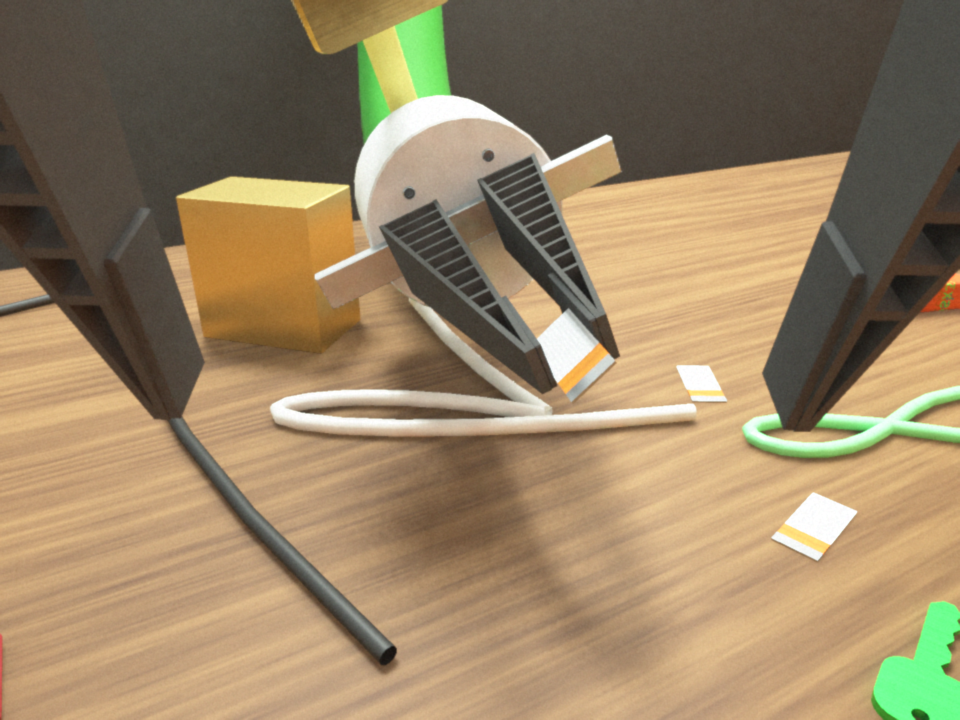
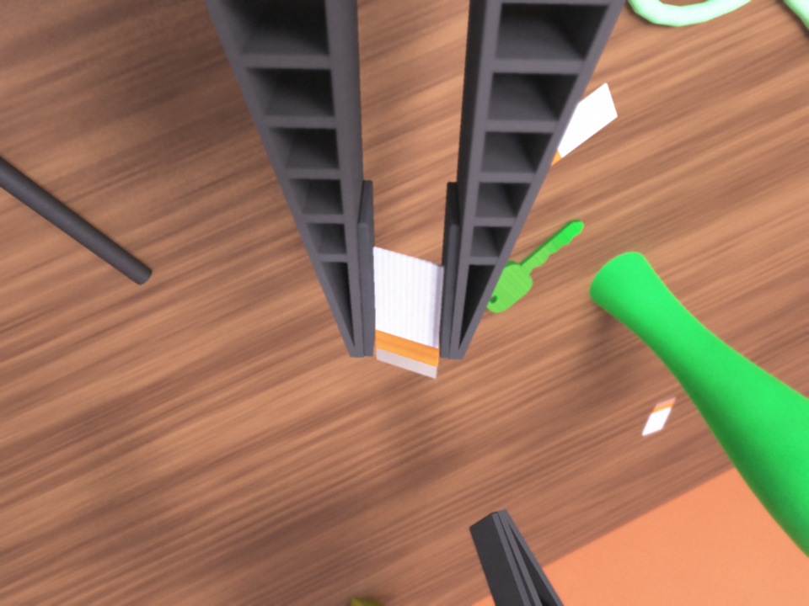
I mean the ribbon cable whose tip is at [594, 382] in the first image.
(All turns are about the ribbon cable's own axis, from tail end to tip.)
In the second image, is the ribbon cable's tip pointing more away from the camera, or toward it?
Away

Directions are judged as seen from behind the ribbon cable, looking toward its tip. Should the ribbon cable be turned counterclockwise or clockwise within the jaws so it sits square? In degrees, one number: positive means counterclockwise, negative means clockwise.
22

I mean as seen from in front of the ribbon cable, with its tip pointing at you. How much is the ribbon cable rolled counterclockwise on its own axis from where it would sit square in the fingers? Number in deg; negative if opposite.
22

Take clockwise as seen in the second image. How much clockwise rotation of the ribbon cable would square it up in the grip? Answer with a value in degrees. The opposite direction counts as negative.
-22

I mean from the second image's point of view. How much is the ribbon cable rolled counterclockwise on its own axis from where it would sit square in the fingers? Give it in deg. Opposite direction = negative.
-22
